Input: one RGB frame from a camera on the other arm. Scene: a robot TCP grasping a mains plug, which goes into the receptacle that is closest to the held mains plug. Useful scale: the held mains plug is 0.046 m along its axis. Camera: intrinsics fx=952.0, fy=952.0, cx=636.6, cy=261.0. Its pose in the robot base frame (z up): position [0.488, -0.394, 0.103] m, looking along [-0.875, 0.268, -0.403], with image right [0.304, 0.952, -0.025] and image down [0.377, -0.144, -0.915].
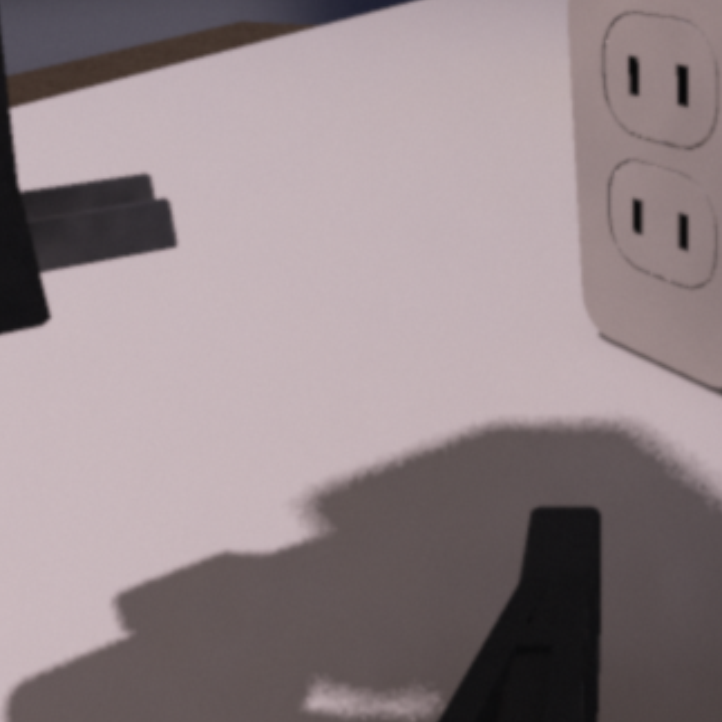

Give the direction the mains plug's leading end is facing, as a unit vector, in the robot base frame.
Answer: [-0.29, 0.95, -0.04]
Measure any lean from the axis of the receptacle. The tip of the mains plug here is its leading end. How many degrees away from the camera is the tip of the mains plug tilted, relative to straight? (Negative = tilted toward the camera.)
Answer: -9°
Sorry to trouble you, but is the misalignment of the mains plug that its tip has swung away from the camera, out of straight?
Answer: No
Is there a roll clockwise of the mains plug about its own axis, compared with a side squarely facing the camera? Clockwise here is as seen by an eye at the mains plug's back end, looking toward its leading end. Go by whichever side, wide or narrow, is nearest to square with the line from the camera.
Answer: yes
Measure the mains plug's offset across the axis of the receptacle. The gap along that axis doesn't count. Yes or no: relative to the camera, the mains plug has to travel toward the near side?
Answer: Yes
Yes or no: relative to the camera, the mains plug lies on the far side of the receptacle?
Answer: Yes
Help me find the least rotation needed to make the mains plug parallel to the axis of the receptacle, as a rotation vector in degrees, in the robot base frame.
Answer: [2, 1, 10]
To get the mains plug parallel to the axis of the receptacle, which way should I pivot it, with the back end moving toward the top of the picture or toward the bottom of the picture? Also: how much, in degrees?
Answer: down, 6°
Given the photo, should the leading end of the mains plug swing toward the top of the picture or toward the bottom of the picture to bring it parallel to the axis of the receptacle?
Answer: up
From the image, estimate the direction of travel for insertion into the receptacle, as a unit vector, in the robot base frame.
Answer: [-0.45, 0.89, 0.00]
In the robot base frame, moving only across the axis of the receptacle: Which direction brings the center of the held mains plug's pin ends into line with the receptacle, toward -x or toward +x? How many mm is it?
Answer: +x, 4 mm
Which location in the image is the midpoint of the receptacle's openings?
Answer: [657, 80]
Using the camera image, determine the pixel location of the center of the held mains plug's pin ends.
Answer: [163, 208]
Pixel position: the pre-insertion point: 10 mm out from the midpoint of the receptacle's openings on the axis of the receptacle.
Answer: [619, 90]
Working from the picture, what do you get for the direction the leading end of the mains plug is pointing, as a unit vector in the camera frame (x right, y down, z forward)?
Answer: [0.82, -0.21, 0.53]
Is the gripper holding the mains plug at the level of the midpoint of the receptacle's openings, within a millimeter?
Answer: no
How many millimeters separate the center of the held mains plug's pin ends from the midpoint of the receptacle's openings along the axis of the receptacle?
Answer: 89 mm
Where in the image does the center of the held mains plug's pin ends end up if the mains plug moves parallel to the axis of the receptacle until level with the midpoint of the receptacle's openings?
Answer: [641, 85]
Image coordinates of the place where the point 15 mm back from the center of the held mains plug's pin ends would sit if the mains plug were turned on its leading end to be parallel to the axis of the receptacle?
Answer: [37, 241]
